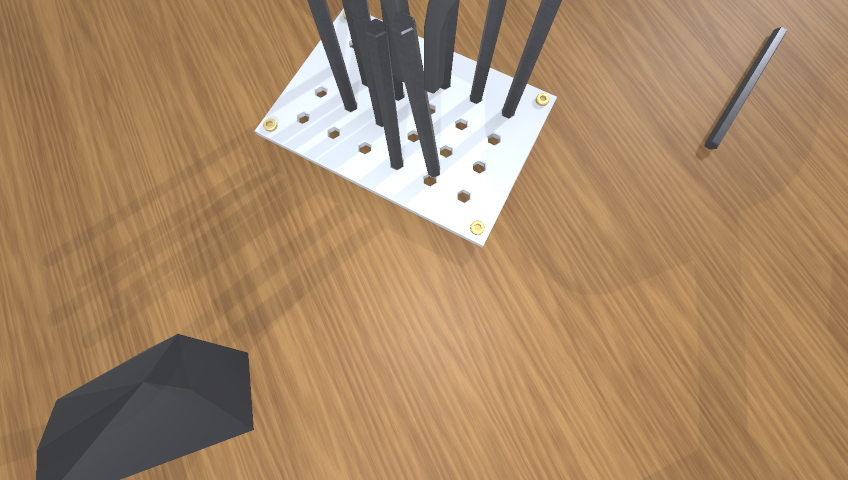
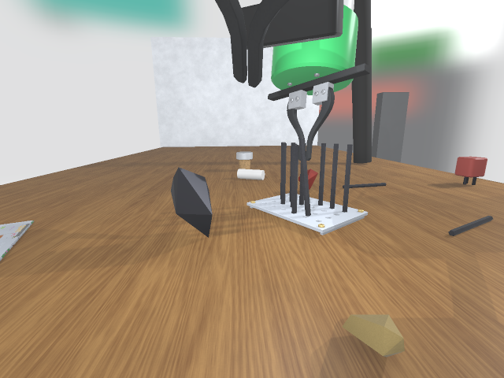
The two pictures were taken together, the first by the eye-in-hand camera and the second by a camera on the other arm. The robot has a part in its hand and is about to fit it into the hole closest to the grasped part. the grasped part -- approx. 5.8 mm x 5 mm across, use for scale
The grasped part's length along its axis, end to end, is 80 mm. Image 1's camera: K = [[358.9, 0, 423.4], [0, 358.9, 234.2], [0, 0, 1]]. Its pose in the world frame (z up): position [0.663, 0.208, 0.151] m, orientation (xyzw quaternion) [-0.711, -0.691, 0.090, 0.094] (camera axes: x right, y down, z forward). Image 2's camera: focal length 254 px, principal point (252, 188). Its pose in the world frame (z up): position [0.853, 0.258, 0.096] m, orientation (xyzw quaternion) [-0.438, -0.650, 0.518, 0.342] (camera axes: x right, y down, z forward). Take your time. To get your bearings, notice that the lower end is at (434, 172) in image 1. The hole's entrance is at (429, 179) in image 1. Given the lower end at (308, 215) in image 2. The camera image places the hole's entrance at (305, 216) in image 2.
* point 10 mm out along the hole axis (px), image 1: (430, 169)

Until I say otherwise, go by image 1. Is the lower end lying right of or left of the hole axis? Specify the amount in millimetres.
1.7 mm right

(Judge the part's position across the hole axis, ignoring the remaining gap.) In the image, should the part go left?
Yes
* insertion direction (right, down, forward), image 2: [0.01, 0.97, 0.23]
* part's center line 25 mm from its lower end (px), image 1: (428, 144)
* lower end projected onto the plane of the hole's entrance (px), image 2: (308, 215)
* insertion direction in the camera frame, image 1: [0.00, 0.26, 0.97]

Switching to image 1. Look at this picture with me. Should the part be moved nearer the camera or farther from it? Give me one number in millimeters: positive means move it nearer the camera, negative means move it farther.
+3.3 mm

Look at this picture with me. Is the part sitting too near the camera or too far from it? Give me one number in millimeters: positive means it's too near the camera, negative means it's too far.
-3.3 mm
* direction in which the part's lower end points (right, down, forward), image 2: [0.12, 0.97, 0.19]
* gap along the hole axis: 0.4 mm
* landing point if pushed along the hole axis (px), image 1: (434, 172)

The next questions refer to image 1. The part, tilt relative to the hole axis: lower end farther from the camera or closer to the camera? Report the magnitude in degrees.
1° farther

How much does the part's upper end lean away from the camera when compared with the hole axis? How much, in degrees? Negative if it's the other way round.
-1

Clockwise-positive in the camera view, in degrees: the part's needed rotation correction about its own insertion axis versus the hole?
-8°
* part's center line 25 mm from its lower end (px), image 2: (306, 192)
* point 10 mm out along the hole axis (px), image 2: (306, 207)

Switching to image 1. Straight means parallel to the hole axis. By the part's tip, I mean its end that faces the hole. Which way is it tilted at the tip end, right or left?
right

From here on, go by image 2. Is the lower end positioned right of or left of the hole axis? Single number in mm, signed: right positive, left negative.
2.5
